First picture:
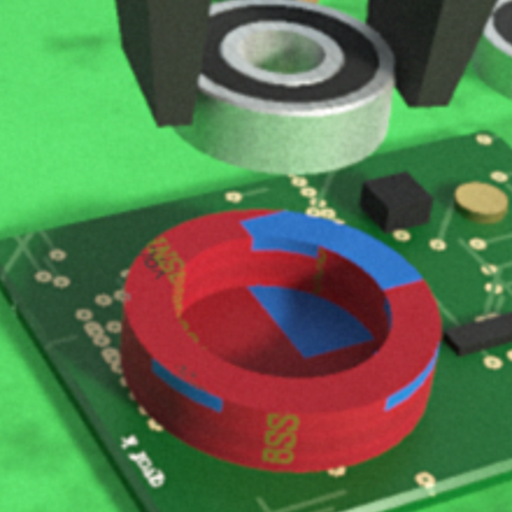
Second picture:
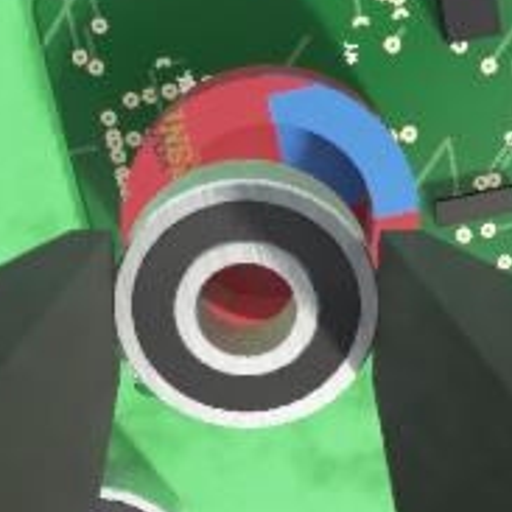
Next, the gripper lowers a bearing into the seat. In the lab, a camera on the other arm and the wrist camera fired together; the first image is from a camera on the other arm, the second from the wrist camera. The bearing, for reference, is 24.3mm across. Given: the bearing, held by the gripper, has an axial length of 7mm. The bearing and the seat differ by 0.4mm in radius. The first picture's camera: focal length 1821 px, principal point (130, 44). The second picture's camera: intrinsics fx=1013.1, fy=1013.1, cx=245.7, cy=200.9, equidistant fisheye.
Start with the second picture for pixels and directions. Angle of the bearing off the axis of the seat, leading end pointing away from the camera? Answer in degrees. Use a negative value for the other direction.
1
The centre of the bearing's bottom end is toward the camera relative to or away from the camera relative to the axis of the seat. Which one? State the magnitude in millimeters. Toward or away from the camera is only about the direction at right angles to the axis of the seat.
2.8 mm toward
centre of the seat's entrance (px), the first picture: (282, 304)
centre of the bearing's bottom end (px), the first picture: (275, 110)
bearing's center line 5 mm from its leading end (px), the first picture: (279, 70)
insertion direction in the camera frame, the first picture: [-0.07, 0.85, 0.51]
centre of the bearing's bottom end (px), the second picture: (246, 281)
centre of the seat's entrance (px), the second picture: (270, 225)
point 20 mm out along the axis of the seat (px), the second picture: (275, 287)
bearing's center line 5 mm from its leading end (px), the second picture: (246, 300)
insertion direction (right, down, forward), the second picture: [0.00, -0.30, 0.95]
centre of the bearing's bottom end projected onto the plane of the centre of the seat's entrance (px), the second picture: (246, 204)
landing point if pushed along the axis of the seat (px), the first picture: (251, 291)
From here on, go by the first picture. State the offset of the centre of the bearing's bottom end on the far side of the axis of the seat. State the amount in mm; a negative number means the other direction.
1.4
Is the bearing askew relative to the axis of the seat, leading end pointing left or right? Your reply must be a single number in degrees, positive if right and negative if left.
1
